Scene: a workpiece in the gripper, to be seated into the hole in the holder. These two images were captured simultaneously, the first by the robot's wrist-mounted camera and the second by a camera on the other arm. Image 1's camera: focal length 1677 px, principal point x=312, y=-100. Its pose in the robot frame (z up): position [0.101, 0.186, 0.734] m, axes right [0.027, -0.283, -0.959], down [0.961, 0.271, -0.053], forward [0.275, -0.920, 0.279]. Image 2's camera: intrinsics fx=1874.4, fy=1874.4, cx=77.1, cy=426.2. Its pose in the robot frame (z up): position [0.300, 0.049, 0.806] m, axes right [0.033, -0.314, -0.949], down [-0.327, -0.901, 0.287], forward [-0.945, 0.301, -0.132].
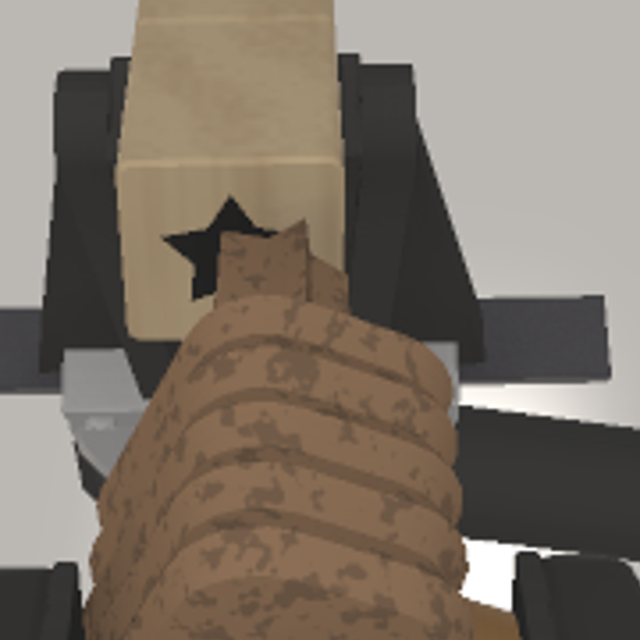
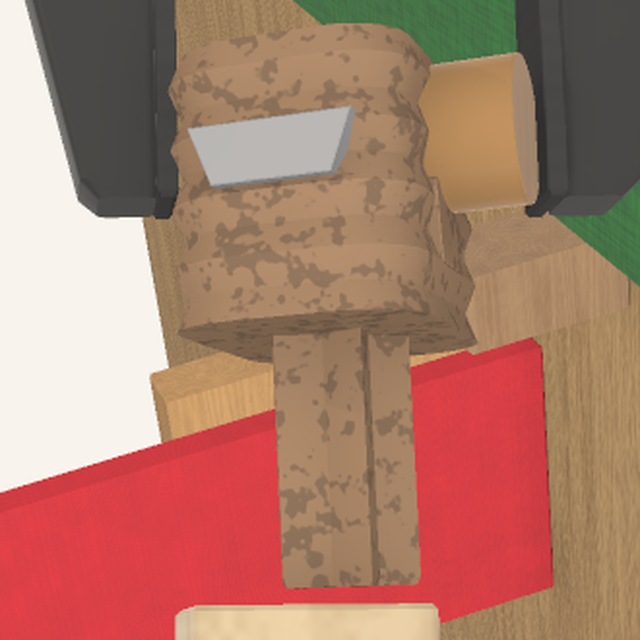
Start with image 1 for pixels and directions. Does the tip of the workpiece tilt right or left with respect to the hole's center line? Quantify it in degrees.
Right, 1 degree
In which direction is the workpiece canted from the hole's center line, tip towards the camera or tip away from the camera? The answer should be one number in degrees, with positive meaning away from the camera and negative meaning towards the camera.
-2
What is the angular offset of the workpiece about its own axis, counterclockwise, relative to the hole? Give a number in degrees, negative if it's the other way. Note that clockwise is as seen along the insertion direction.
-25
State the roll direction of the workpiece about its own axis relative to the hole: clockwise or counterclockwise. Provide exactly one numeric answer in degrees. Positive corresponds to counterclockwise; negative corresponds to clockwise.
-25
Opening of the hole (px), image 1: x=232, y=254
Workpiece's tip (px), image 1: x=276, y=267
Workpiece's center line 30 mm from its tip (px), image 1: x=266, y=594
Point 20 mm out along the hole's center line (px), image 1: x=226, y=446
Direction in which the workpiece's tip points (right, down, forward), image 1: [0.00, -0.49, 0.87]
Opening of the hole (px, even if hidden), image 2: x=299, y=607
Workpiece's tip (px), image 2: x=344, y=586
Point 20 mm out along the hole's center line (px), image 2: x=293, y=344
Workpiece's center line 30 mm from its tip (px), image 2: x=326, y=193
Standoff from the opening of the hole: 2 mm
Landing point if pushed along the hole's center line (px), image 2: x=345, y=607
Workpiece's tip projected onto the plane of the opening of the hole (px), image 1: x=276, y=254
